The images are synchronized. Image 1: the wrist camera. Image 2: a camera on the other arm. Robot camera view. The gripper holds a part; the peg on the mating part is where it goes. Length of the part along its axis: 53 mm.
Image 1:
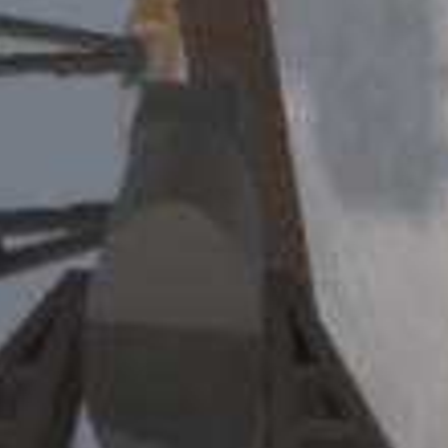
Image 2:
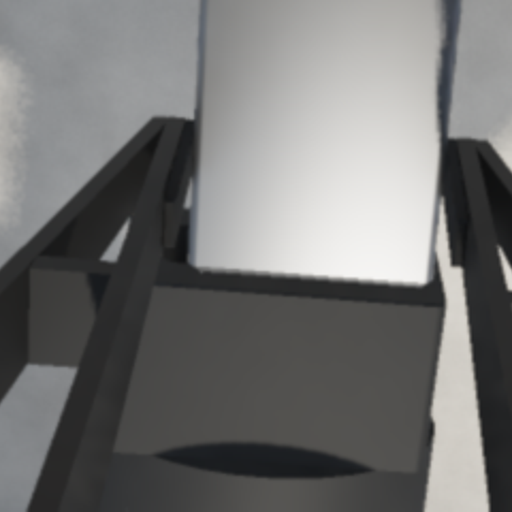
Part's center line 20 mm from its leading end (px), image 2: [266, 406]
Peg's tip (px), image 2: [310, 269]
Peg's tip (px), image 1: [139, 162]
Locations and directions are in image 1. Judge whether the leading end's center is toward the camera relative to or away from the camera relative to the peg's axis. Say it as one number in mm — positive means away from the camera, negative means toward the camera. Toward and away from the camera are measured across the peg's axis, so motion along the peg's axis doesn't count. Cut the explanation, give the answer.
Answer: 2
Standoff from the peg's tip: 4 mm
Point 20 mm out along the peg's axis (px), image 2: [298, 428]
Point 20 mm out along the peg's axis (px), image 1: [133, 207]
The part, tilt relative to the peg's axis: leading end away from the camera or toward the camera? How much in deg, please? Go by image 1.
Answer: 2.4° toward
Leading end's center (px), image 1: [193, 184]
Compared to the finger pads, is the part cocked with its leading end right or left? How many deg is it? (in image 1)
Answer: 0.0°
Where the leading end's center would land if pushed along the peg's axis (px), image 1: [193, 176]
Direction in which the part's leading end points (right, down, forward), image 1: [0.00, -0.20, 0.98]
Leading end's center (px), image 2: [283, 251]
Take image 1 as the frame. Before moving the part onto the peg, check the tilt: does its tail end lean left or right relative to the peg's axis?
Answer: Left
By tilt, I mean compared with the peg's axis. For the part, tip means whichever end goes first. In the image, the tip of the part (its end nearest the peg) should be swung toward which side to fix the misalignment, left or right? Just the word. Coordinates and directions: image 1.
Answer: left
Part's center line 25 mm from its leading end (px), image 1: [185, 255]
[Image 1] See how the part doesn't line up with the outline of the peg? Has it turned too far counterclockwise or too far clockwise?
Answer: clockwise
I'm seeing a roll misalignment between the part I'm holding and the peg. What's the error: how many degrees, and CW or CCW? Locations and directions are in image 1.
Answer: 2.8° CW
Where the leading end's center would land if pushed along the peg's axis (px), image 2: [285, 220]
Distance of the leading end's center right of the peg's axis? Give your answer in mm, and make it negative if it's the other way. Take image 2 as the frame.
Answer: -3
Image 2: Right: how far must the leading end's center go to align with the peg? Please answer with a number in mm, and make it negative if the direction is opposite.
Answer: 3
